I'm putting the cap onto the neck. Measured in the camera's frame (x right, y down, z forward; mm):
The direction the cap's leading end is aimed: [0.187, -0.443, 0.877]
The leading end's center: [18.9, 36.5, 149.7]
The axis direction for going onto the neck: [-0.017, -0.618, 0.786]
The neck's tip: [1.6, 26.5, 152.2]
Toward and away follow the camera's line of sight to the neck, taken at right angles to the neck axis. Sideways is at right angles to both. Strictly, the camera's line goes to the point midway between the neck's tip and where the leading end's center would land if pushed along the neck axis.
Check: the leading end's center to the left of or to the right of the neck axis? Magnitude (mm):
16.4 mm right

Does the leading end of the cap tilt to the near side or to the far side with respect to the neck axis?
Far side

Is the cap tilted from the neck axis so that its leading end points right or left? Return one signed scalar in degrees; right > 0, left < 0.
11

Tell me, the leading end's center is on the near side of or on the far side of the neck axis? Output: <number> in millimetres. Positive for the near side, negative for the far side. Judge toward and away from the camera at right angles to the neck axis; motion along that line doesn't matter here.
-8.0
